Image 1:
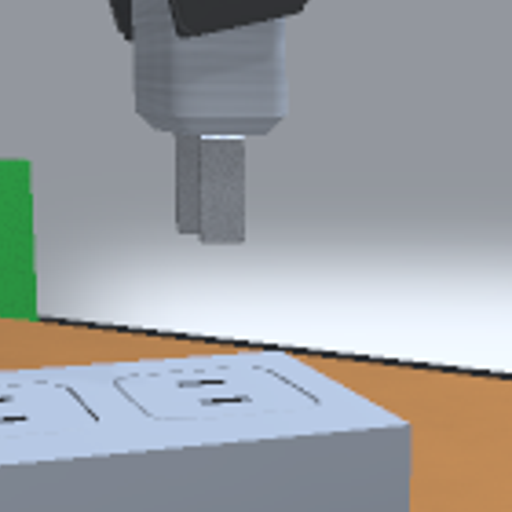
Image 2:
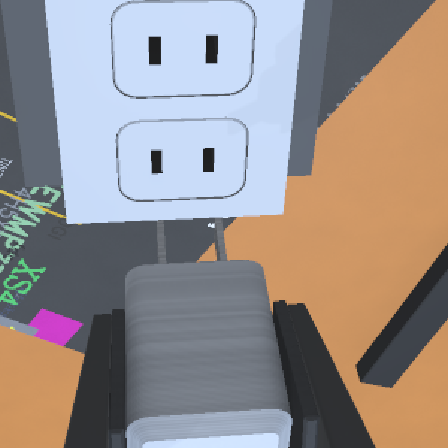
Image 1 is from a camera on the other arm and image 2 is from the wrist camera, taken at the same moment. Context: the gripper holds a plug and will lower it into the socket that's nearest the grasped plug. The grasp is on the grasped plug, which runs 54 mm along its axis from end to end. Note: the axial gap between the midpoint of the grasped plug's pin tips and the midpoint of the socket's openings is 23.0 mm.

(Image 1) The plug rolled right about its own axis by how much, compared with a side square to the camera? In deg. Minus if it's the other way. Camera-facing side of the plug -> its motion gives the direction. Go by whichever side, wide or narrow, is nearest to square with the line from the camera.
16
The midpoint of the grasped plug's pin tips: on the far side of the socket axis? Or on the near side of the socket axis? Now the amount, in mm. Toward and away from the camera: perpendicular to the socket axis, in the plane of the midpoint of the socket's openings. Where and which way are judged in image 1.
0.0 mm
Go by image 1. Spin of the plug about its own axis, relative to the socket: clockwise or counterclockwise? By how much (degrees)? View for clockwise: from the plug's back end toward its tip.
0 degrees
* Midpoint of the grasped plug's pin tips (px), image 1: [210, 238]
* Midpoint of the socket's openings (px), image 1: [213, 391]
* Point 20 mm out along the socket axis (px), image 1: [210, 258]
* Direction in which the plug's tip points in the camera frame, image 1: [-0.01, 0.98, 0.20]
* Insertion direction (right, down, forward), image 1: [-0.01, 0.98, 0.20]
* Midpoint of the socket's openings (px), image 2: [182, 160]
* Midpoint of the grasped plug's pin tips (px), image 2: [188, 227]
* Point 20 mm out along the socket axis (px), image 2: [188, 218]
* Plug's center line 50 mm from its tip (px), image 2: [208, 435]
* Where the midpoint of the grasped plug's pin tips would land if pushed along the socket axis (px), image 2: [182, 161]
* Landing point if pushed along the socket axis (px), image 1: [213, 391]
